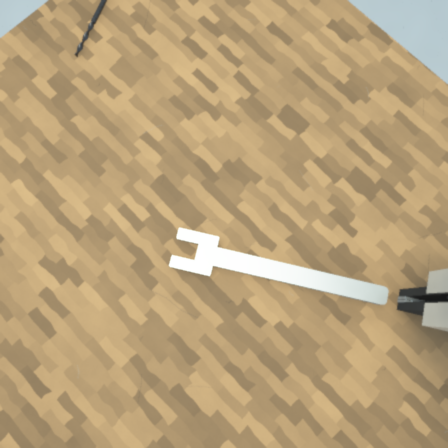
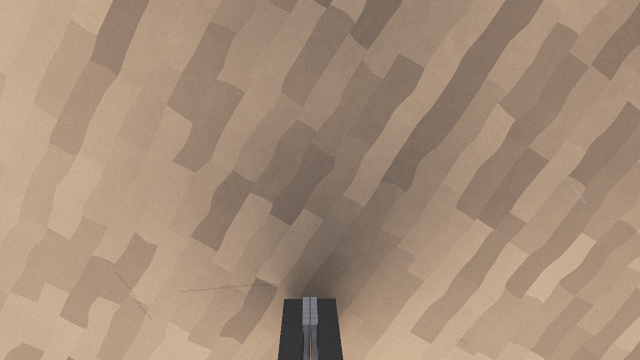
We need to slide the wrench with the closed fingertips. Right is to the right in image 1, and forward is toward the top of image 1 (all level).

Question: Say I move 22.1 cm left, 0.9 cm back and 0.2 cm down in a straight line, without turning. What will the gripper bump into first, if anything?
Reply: The wrench
